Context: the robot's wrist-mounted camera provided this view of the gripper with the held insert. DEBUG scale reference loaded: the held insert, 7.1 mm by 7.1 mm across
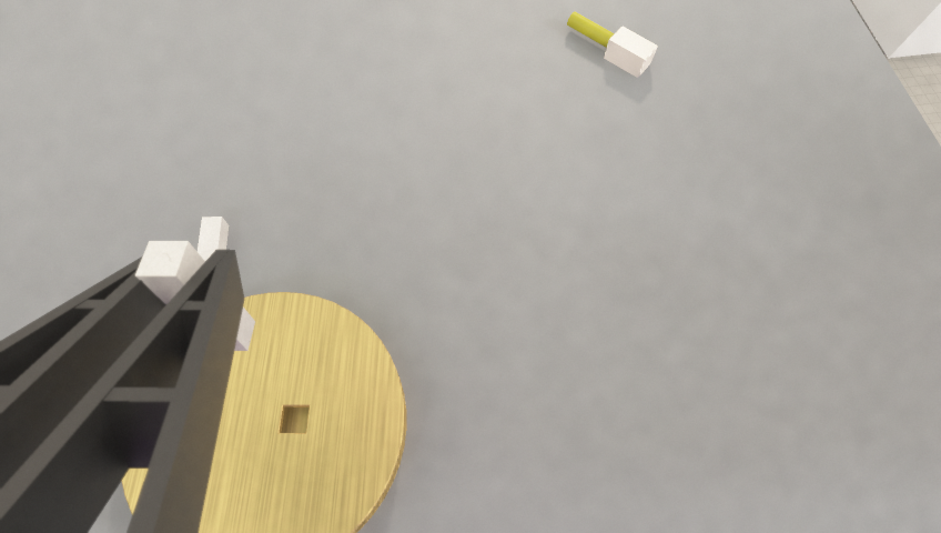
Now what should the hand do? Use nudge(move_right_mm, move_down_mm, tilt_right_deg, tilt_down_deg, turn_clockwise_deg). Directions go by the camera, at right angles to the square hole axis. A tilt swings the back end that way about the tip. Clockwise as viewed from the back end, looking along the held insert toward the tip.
nudge(-0.5, 9.2, 4, 7, -1)

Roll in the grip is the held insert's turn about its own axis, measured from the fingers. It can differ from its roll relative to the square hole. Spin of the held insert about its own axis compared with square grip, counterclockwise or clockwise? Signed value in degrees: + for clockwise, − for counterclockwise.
1.3

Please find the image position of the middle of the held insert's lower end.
(236, 335)

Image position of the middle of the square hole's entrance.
(293, 419)

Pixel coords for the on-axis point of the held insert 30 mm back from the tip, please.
(168, 264)

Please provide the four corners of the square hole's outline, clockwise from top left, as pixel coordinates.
(282, 405), (308, 405), (305, 433), (278, 432)

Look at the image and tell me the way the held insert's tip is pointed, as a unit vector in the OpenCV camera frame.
[0.04, 0.53, 0.85]

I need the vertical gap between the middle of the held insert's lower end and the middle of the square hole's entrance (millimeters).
55.8 mm

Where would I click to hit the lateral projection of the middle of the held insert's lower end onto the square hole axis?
(226, 377)

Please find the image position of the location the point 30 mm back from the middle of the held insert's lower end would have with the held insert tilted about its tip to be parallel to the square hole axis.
(174, 284)

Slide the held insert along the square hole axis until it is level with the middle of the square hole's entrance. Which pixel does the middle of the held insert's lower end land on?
(299, 388)
